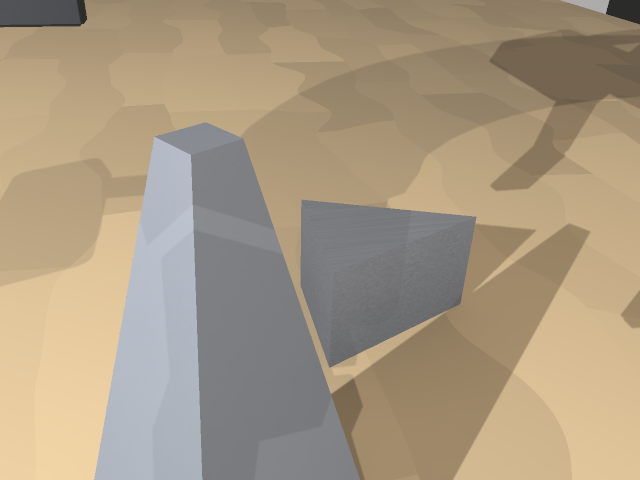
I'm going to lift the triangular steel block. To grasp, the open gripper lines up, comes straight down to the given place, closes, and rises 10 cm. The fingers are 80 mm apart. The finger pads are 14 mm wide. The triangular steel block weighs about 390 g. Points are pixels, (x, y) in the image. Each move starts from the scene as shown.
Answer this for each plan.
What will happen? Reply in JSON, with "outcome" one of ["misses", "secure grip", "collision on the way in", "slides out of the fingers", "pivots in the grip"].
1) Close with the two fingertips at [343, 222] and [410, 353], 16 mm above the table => {"outcome": "secure grip"}
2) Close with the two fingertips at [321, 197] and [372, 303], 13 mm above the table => {"outcome": "collision on the way in"}
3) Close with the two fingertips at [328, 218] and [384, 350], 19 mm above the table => {"outcome": "secure grip"}
